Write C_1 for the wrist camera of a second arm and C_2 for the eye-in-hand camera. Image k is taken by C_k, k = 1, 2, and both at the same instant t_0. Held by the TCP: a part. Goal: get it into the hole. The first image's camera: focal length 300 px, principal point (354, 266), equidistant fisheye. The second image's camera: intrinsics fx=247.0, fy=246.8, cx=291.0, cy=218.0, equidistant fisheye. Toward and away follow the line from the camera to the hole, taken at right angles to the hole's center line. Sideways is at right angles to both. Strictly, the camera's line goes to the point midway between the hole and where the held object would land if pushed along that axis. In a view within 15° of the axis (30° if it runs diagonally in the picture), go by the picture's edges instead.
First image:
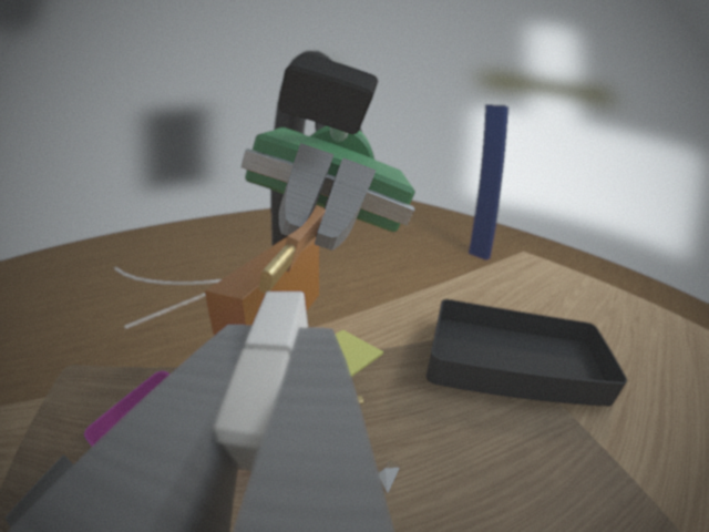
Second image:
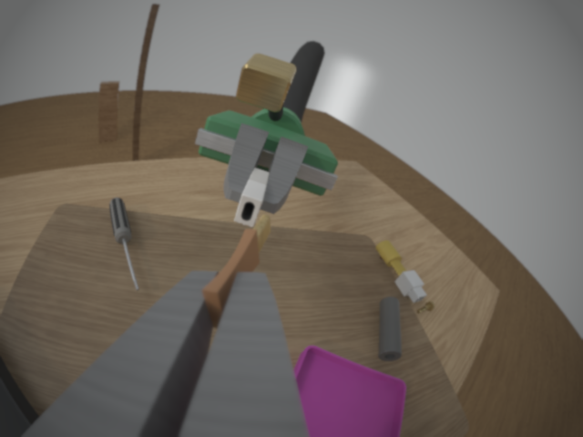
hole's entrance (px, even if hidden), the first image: (288, 314)
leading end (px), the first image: (265, 282)
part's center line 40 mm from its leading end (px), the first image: (313, 225)
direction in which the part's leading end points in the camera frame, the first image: [-0.19, 0.48, -0.86]
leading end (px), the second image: (266, 224)
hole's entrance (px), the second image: (247, 211)
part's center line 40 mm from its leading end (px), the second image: (221, 299)
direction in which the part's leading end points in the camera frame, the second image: [0.17, -0.41, 0.89]
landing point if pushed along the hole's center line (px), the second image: (268, 212)
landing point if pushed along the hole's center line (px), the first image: (255, 304)
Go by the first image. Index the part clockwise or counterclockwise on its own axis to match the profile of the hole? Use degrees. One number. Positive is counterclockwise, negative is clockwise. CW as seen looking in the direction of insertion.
-21
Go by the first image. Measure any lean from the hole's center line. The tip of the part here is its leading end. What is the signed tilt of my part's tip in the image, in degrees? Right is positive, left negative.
-10°
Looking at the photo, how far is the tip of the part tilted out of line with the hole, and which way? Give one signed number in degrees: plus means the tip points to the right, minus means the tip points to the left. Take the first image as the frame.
-10°
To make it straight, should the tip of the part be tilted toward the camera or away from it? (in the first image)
The tip should be tilted 5° toward the camera.
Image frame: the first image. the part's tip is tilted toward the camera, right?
no
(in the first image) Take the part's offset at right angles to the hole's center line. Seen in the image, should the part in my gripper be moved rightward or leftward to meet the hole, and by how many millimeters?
Rightward, 8.1 mm
